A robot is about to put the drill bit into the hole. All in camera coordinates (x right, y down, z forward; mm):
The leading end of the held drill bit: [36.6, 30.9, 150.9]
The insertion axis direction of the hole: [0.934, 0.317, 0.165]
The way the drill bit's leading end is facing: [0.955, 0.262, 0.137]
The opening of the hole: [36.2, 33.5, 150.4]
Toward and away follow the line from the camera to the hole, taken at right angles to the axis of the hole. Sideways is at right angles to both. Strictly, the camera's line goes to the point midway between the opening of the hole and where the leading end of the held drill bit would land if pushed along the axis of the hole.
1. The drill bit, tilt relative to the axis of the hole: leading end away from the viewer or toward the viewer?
toward

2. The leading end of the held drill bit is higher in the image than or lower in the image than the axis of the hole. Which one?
higher

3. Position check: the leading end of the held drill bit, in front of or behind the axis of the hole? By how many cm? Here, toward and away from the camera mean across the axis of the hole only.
0.03 cm behind

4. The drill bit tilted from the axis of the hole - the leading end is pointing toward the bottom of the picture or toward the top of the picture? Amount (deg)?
3.1° up
